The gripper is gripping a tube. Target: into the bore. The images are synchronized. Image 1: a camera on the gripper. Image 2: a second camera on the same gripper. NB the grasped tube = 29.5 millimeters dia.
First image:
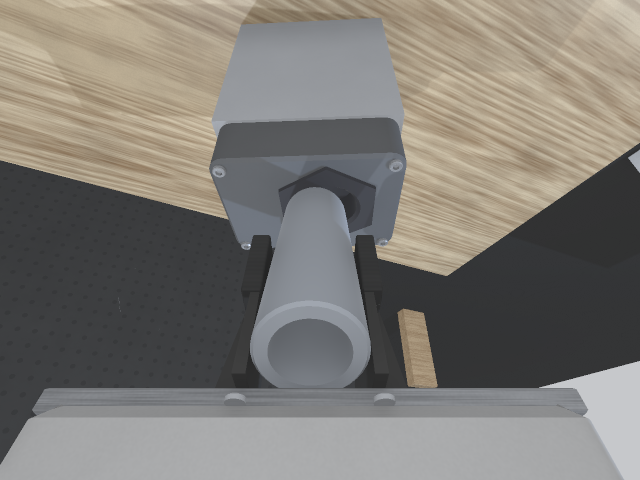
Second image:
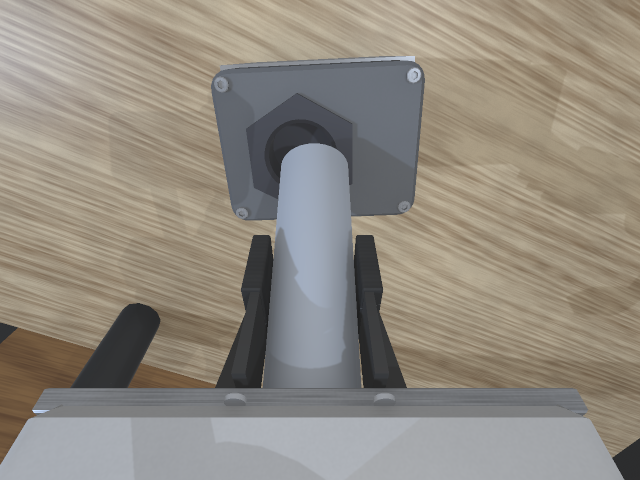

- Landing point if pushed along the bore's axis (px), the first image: (315, 205)
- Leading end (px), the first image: (315, 216)
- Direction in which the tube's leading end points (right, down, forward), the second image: [0.00, -0.84, 0.54]
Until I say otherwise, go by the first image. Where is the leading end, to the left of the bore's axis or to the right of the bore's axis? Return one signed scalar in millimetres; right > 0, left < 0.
-6.2
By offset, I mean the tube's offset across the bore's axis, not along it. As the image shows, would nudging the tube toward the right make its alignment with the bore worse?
No
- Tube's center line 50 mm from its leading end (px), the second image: (313, 269)
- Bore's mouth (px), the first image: (327, 209)
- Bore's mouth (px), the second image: (301, 157)
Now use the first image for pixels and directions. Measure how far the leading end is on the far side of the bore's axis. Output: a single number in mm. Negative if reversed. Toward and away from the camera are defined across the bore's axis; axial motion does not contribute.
-3.4
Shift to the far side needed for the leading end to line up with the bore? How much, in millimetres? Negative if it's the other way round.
3.4
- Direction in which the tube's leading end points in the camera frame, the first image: [0.00, -0.41, 0.91]
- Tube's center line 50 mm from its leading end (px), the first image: (313, 265)
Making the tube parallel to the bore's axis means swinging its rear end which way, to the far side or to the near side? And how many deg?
Far side, 29°
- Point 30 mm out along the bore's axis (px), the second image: (297, 177)
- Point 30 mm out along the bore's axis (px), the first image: (328, 259)
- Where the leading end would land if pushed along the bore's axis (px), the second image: (314, 164)
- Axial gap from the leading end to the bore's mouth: 7.3 mm
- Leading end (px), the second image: (314, 169)
